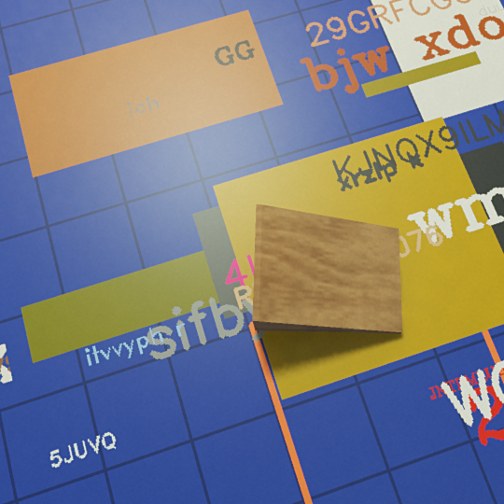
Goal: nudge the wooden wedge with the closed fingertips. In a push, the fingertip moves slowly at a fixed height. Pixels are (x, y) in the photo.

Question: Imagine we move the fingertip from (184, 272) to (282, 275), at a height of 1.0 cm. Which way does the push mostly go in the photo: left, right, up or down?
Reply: right

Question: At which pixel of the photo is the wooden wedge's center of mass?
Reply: (310, 273)

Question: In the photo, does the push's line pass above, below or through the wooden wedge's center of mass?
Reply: Through it

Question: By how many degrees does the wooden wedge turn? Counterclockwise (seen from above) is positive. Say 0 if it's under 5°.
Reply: 0
